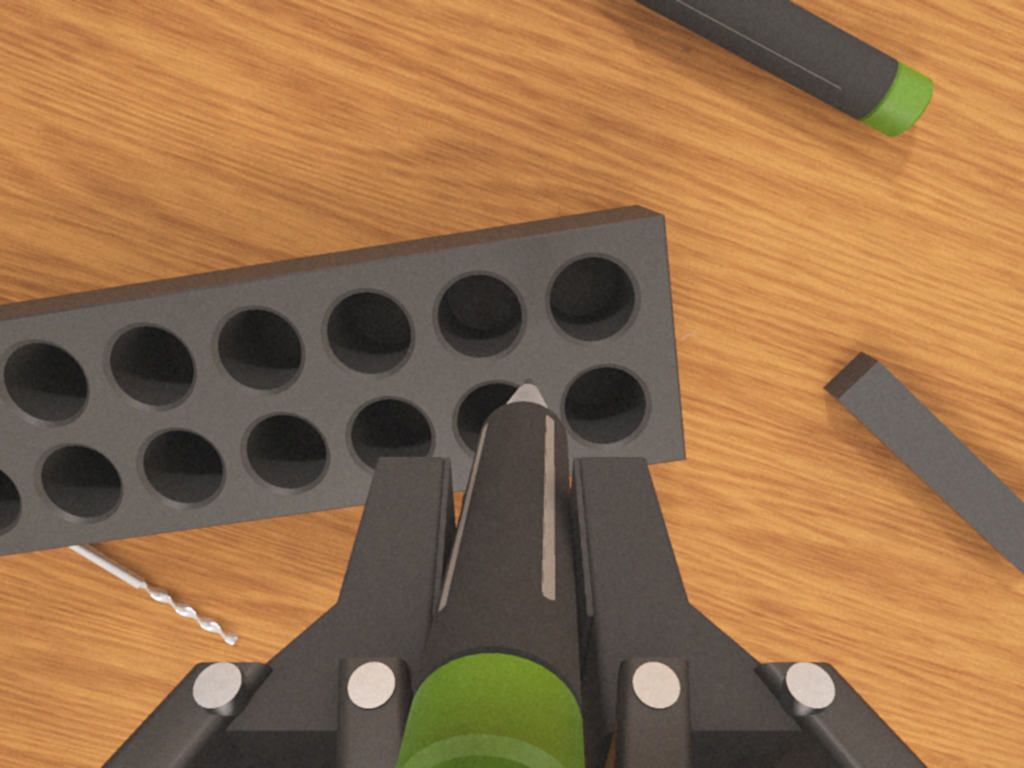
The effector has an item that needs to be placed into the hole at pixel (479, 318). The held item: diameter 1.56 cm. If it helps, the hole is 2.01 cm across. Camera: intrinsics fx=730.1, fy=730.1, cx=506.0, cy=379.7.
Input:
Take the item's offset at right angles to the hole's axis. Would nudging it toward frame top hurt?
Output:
No
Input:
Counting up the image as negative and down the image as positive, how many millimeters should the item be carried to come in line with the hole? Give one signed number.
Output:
-11.4 mm
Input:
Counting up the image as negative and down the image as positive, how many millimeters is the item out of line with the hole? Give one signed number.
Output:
+11.4 mm
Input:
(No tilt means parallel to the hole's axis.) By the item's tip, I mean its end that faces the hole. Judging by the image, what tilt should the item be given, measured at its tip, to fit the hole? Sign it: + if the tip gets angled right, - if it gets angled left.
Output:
-3°
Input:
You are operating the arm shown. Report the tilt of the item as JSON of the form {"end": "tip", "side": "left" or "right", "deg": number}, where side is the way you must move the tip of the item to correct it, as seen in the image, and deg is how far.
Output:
{"end": "tip", "side": "left", "deg": 3}
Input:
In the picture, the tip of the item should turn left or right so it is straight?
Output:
left
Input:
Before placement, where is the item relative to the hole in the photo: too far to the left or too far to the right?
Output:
It's too far to the right.
